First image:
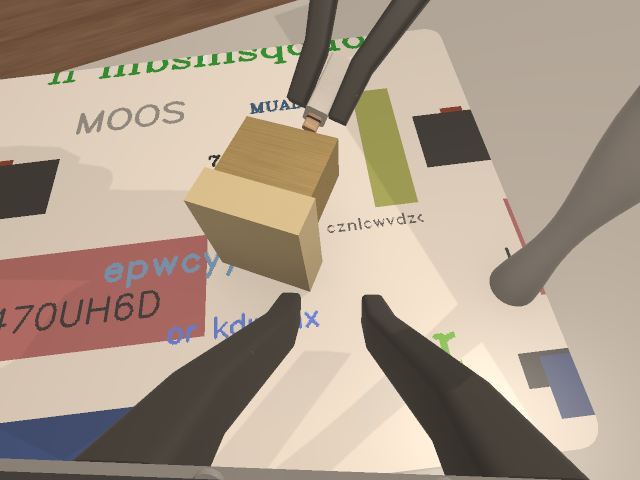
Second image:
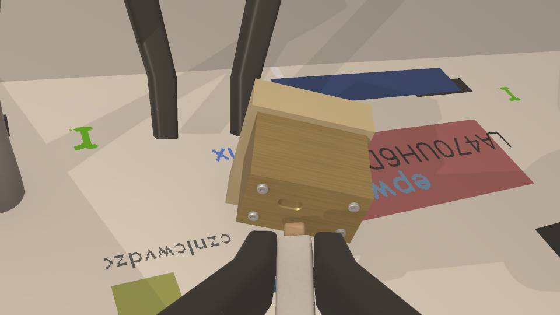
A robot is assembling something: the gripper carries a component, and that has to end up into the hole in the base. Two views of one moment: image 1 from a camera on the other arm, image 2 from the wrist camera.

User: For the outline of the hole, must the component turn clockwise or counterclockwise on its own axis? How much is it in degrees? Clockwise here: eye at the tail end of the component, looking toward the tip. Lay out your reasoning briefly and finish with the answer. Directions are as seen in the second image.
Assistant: Across its tip, its midline runs from (283, 225) to (305, 224)
Matched to the hole, that would run from (284, 223) to (304, 226)
So it's rolled about 19° counterclockwise
Final answer: clockwise, 19 degrees
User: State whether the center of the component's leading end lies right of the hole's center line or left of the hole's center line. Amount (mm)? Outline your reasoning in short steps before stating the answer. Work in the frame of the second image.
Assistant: Tip at (294, 225), hole at (290, 204)
Gap along the axis ≈ 9.7 mm
Pushed straight in, it lands at (295, 204)
Its miss has a component of 4.9 px right
Scale that way ≈ 2.82 px/mm
Offset = 4.9 / 2.82 = 1.7 mm
Final answer: right, 1.7 mm
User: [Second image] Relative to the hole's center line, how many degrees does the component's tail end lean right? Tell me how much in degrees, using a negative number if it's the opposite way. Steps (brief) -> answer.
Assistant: Tip at (294, 225)
30 mm back along its center line: (295, 300)
If it were straight, that would be at (292, 301)
The difference has a component of 2.9 px right
At about 3.32 px/mm, that's 2.9 / 3.32 = 0.9 mm
Its tail end leans asin(0.9 / 30) = 2° that way, so its tip points left
Final answer: 2
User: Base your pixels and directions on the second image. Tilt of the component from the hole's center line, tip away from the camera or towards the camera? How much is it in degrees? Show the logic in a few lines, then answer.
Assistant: Tip at (294, 225)
30 mm back along its center line: (295, 300)
If it were straight, that would be at (292, 301)
The difference has a component of 0.8 px towards the camera
At about 1.84 px/mm, that's 0.8 / 1.84 = 0.4 mm
Its tail end leans asin(0.4 / 30) = 1° that way, so its tip points away from the camera
Final answer: away, 1 degree
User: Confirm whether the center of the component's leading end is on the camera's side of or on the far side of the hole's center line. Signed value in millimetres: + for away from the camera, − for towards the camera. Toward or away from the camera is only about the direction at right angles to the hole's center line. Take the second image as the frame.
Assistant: -0.3
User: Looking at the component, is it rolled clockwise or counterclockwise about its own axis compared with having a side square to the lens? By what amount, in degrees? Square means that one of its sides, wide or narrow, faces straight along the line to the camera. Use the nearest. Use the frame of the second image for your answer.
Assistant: counterclockwise, 4 degrees
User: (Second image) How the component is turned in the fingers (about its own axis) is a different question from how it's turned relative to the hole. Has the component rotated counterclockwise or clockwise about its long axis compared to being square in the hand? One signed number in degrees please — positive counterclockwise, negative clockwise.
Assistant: 5
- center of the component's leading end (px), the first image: (308, 130)
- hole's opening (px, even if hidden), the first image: (304, 146)
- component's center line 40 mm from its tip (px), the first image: (334, 73)
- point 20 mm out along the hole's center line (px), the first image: (319, 116)
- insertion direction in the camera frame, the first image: [-0.35, 0.83, -0.43]
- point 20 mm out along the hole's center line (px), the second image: (288, 249)
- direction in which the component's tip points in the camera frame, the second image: [0.01, -0.67, 0.74]
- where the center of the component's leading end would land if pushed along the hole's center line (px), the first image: (301, 144)
